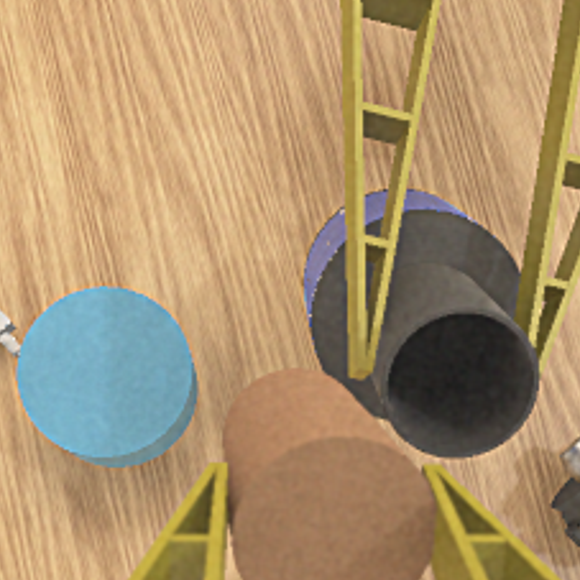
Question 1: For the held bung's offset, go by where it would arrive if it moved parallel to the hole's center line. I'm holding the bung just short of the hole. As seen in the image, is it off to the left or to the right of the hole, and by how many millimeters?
To the left, 34 mm

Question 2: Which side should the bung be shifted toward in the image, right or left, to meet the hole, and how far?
Right, 34 mm

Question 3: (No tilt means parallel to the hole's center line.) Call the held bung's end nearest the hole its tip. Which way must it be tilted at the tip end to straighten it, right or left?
right

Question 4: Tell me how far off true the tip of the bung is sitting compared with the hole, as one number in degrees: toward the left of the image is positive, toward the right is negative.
6.4°
